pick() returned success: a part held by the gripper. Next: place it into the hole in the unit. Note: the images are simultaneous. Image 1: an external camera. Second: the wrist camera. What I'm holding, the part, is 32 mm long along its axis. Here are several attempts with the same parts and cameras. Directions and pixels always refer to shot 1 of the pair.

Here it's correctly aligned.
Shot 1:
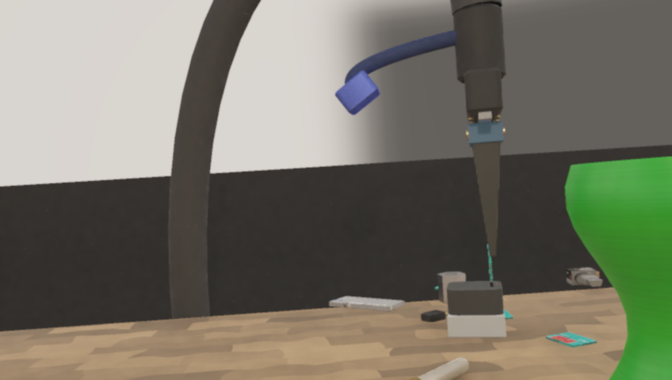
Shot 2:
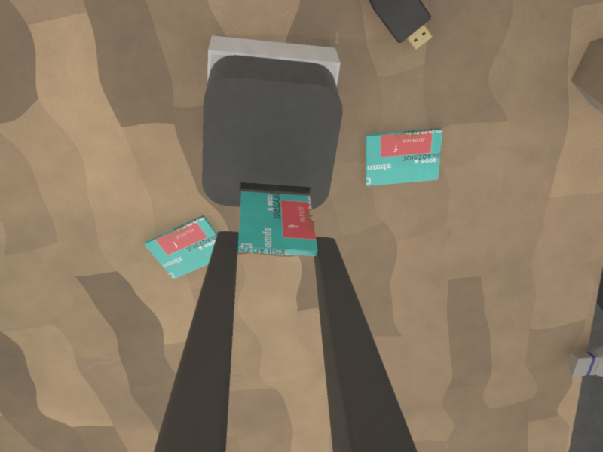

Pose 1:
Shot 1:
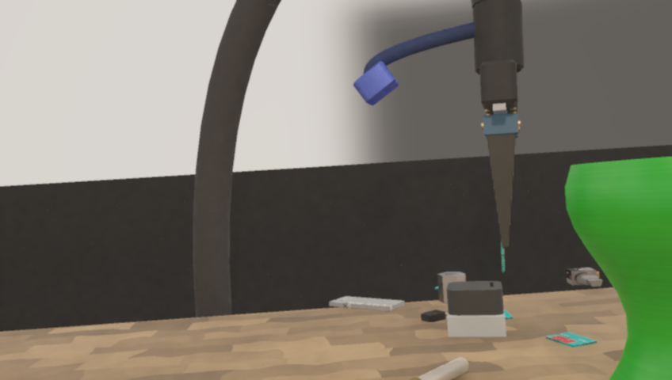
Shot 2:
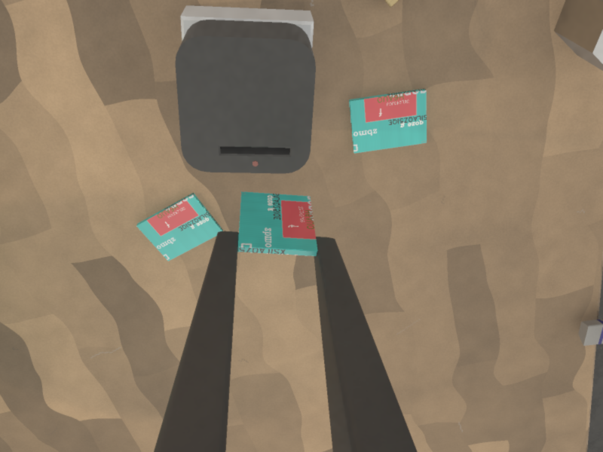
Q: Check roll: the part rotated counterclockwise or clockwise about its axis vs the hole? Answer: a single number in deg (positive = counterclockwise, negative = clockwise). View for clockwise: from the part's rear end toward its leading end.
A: -4
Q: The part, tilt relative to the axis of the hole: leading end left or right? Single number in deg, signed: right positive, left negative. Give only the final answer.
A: -2
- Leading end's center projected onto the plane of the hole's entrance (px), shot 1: (504, 282)
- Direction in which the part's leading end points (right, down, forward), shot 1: [0.04, 1.00, 0.01]

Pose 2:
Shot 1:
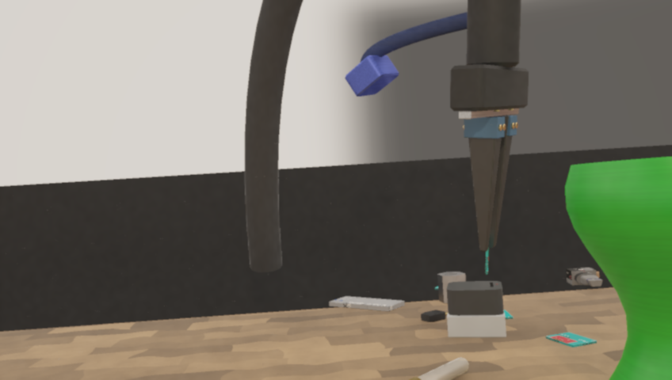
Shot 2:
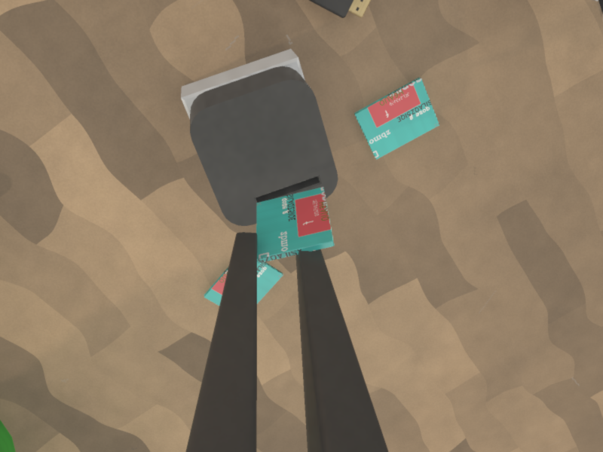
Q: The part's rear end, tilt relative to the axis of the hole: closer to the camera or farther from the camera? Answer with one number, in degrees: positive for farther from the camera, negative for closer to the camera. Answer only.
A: -8
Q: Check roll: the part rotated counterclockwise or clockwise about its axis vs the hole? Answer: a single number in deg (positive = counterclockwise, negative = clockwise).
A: -2
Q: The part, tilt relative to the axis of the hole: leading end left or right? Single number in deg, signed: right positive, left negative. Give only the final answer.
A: -5
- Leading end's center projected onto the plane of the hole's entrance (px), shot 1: (487, 284)
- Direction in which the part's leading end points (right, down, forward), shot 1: [0.02, 0.99, 0.16]
